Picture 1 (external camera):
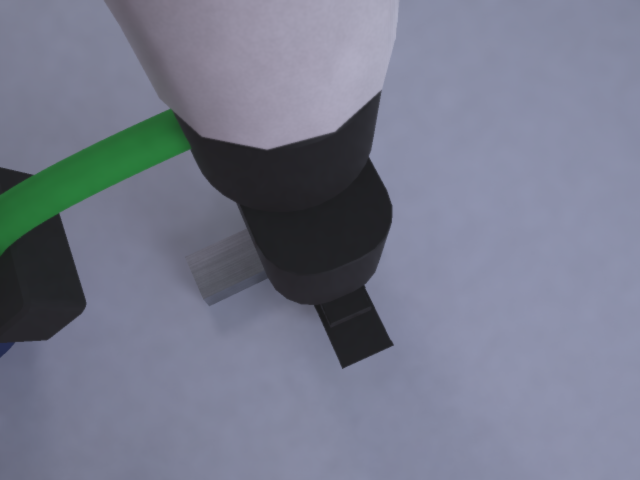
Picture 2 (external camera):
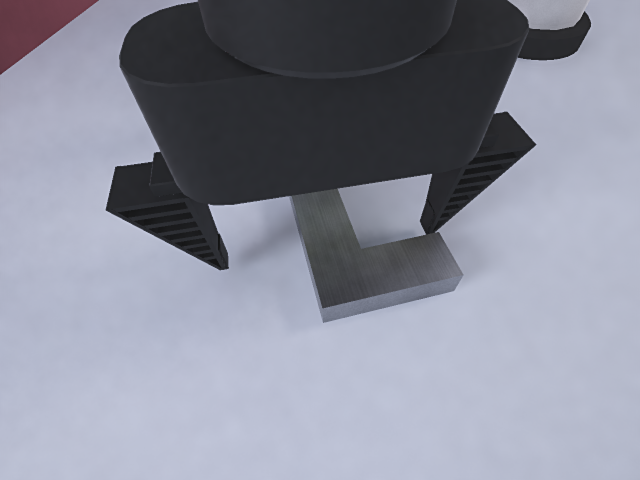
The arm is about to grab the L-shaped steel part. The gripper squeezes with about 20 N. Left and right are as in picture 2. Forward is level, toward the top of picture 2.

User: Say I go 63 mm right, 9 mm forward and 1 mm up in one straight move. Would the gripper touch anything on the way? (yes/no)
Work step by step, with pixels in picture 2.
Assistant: Path of the gripper's tip: (328, 244) to (446, 227)
Height above the table: 6 mm to 7 mm
After 40 mm, a finger hits the L-shaped steel part at (303, 233).
Answer: yes
